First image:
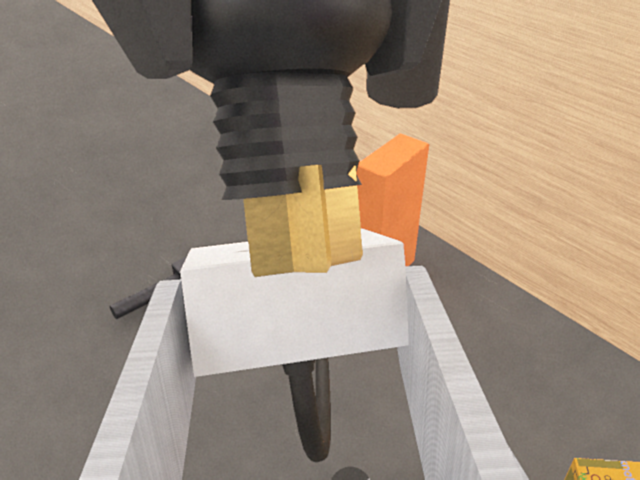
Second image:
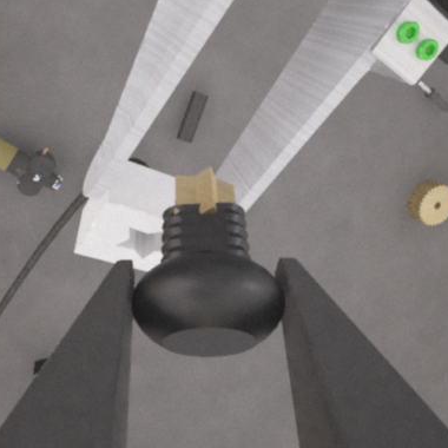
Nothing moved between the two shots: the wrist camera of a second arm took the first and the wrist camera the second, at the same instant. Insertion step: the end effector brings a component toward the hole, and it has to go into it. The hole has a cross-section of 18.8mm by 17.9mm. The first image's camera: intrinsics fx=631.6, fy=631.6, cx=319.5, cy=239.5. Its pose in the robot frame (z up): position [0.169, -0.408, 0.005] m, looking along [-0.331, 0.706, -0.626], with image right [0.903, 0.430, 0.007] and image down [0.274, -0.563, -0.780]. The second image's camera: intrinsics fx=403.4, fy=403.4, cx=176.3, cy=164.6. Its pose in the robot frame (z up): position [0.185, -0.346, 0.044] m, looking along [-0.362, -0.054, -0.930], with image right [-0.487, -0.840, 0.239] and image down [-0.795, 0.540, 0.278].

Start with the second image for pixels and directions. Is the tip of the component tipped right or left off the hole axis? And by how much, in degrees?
0°

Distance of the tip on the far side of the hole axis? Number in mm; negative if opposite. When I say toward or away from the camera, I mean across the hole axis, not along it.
-28.6

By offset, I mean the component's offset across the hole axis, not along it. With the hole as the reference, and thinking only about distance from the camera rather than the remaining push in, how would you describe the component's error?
Closer to the camera than the target

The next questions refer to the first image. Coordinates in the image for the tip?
(302, 266)

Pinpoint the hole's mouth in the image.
(285, 246)

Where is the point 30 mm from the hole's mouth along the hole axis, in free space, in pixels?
(266, 74)

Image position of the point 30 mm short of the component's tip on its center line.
(278, 24)

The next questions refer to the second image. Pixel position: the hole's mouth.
(145, 243)

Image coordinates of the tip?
(202, 185)

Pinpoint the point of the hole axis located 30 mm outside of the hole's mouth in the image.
(138, 345)

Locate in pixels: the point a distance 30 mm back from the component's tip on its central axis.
(207, 298)

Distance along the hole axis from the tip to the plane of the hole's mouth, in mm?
0.7 mm

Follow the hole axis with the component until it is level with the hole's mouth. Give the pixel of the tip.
(202, 183)

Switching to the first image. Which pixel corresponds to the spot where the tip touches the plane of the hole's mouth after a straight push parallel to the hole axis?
(303, 272)

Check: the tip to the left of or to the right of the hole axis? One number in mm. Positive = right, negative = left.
2.2
